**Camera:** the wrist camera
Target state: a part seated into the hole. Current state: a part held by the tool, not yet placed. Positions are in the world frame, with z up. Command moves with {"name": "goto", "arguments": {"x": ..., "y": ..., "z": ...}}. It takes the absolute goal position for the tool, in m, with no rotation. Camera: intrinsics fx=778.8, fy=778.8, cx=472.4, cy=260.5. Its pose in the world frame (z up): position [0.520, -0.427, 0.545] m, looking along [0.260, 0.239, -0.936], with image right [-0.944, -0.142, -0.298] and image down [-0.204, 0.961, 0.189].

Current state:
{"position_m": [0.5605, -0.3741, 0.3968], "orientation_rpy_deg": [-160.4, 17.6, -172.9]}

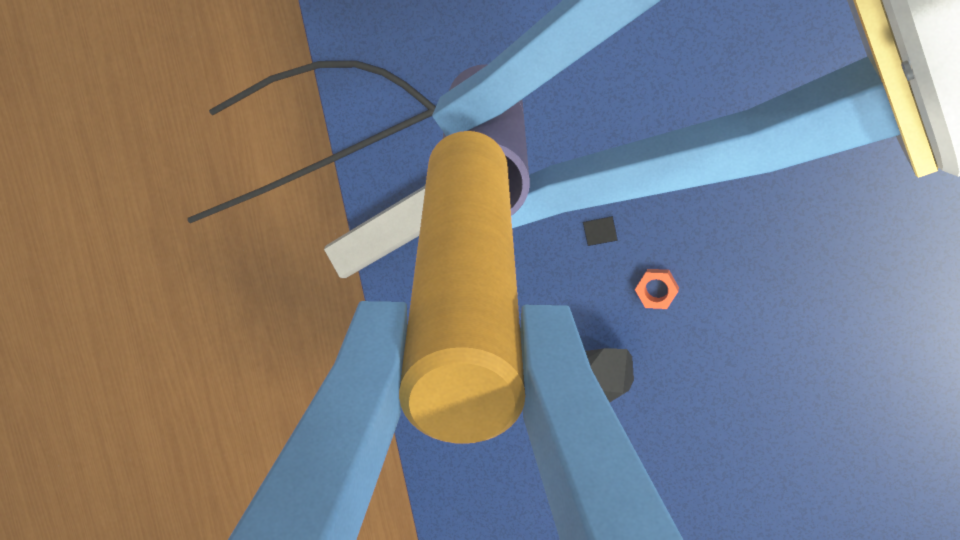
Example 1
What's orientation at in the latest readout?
[-160.4, 17.6, -172.9]
